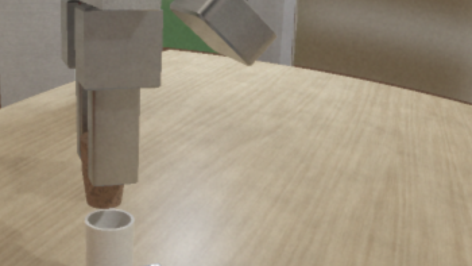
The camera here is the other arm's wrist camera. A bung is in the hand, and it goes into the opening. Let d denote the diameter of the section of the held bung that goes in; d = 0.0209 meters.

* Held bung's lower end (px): [104, 201]
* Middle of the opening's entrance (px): [109, 219]
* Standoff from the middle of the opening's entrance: 9.5 mm

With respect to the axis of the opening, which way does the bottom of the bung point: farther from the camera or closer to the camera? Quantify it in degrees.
1° farther
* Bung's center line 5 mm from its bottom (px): [104, 192]

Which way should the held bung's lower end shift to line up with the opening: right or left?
Right
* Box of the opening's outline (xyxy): [87, 209, 131, 229]
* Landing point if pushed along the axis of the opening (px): [104, 219]
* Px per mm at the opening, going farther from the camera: 0.9
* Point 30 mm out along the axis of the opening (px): [109, 161]
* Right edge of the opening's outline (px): [131, 219]
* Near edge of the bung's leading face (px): [104, 209]
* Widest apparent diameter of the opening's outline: 43 px
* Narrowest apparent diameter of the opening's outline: 19 px
